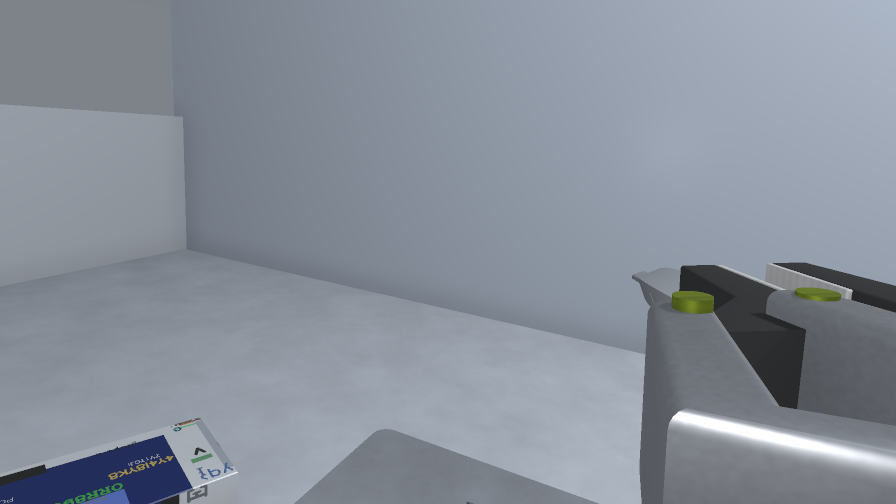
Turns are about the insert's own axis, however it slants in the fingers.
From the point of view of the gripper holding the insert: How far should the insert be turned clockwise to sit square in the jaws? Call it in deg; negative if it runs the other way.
20

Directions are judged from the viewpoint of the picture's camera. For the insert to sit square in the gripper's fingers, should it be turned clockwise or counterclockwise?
Clockwise

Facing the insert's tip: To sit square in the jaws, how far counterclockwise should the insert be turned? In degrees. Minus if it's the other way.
20

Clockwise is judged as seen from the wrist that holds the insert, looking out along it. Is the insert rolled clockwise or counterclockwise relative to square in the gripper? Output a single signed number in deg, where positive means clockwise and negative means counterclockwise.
-20
